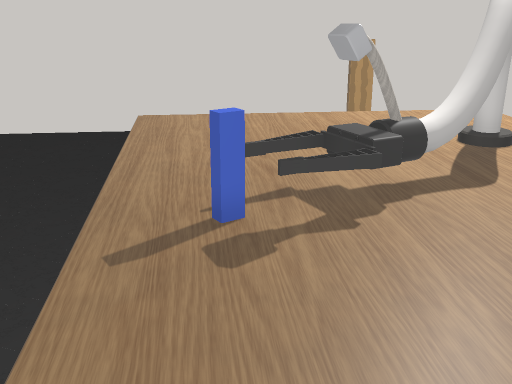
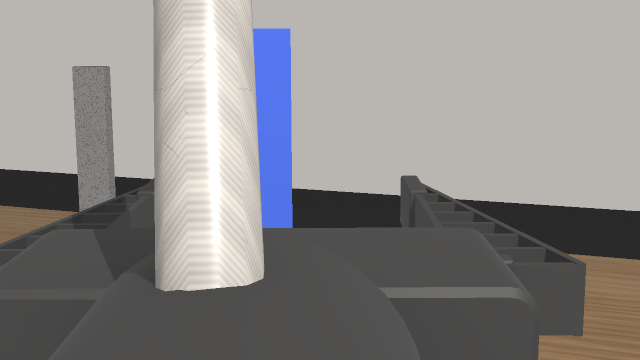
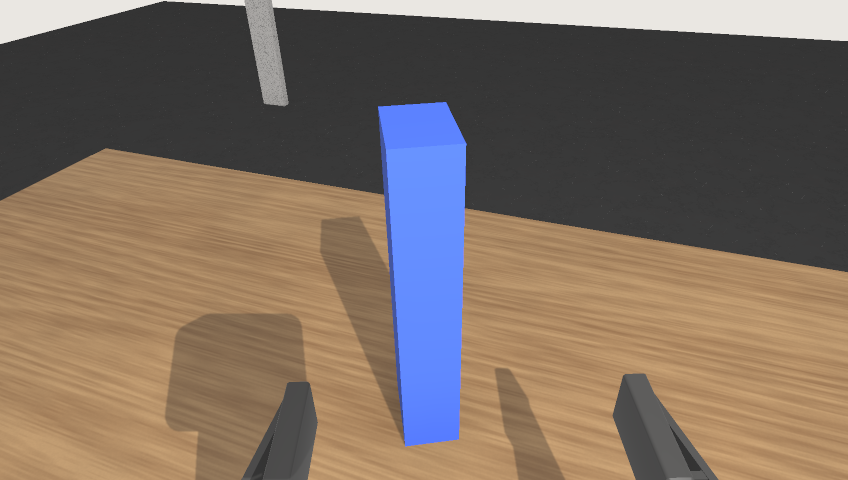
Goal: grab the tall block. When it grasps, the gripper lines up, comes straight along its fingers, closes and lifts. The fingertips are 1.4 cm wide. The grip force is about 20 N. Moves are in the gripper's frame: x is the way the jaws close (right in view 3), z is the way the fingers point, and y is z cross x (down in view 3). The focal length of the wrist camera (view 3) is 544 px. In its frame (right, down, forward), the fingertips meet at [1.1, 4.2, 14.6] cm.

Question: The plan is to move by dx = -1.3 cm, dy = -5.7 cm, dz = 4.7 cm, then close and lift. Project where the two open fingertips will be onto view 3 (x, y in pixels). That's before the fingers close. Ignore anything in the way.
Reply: [268, 134] and [555, 127]

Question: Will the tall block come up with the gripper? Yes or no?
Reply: Yes
